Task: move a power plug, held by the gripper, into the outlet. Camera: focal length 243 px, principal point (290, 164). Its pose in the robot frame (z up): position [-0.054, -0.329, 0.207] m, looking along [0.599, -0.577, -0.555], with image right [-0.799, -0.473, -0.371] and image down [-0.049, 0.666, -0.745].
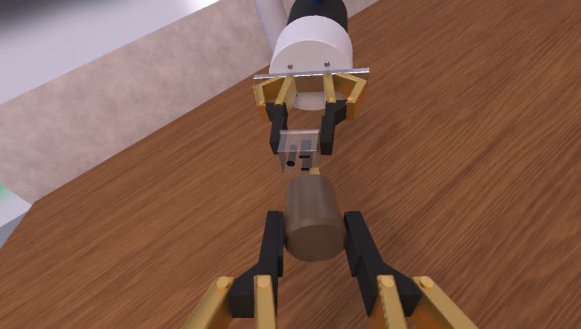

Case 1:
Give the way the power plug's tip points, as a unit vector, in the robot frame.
[0.55, -0.83, -0.08]
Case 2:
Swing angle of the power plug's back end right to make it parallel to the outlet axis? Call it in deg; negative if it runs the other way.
-7
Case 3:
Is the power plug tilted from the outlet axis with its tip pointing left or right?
Left
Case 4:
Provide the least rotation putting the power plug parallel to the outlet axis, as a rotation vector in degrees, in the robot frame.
[-9, -5, -12]
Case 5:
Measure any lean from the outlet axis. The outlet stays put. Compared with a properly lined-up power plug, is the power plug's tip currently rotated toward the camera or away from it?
The tip is rotated 14° away from the camera.
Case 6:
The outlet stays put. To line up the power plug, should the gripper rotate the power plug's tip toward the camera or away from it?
Rotate the tip 14° toward the camera.
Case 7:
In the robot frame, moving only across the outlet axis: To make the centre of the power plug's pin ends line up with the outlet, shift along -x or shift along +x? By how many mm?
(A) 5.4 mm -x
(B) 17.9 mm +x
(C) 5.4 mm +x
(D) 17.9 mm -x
C
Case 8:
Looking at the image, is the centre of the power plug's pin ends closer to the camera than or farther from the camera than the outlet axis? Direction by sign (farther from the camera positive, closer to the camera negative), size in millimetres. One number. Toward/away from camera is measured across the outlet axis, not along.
1.5
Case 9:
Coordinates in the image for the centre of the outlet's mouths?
(298, 163)
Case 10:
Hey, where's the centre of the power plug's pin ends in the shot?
(307, 176)
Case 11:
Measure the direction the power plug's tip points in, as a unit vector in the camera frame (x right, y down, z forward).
[-0.01, -0.53, 0.85]
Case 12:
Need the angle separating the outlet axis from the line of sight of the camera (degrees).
45°
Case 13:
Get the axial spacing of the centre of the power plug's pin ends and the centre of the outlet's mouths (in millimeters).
10.4 mm
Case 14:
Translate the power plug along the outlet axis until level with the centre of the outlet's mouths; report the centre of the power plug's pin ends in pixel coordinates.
(308, 166)
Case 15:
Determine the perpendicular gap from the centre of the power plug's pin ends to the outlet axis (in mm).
7.5 mm
